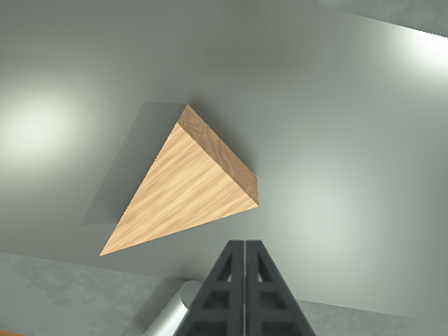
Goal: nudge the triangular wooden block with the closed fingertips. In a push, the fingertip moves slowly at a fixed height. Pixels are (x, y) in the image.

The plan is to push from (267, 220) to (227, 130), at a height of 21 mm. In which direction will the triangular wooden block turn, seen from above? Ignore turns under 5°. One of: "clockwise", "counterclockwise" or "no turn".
counterclockwise
